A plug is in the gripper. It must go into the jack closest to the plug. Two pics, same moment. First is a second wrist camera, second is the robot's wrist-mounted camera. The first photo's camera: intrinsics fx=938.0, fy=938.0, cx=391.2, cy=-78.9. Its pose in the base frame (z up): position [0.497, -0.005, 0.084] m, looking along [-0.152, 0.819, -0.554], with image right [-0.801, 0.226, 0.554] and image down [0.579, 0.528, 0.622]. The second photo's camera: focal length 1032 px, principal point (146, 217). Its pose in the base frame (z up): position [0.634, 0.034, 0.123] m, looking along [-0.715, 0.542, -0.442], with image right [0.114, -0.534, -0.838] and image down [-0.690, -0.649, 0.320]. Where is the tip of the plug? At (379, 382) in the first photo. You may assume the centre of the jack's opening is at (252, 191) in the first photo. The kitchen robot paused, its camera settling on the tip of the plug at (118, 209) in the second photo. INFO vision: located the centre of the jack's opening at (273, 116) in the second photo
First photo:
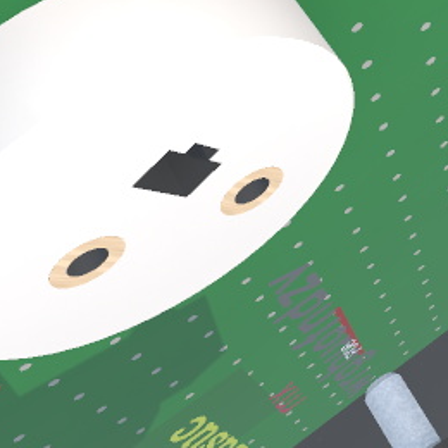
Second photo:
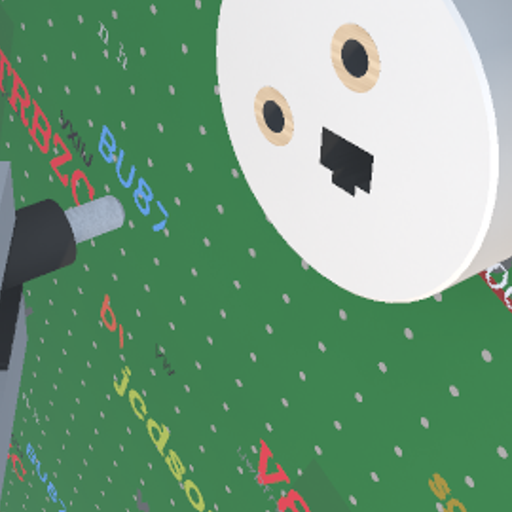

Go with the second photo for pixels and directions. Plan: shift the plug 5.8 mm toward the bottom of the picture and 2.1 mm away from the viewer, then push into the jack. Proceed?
Not yet. That move goes the wrong way. Shift the plug 5.8 mm toward the top of the picture and 2.1 mm away from the viewer. Then slide it straight in.
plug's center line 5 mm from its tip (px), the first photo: (400, 417)
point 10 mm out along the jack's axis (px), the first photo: (283, 242)
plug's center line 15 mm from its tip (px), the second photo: (36, 240)
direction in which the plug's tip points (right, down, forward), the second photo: [0.84, -0.32, 0.44]
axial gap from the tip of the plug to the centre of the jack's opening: 36.0 mm
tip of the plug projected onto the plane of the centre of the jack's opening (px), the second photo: (291, 145)
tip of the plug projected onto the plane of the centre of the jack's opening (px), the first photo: (250, 171)
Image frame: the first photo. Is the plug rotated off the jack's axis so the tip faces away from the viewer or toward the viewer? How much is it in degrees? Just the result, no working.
0 degrees
